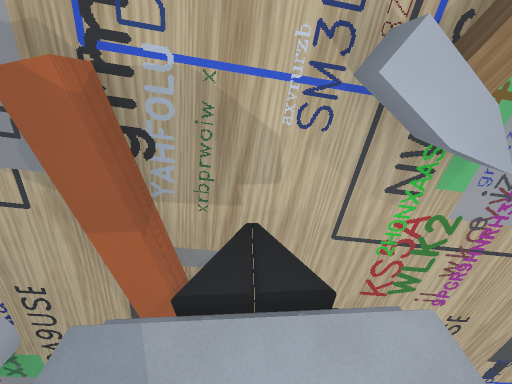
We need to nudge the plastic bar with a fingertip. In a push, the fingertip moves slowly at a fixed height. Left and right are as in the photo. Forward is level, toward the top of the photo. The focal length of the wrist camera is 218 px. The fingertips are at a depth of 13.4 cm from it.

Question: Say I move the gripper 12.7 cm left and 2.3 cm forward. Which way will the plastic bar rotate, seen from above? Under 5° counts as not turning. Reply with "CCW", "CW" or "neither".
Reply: CCW

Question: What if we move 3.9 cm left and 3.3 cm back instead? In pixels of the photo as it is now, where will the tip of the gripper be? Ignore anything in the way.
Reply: (194, 267)
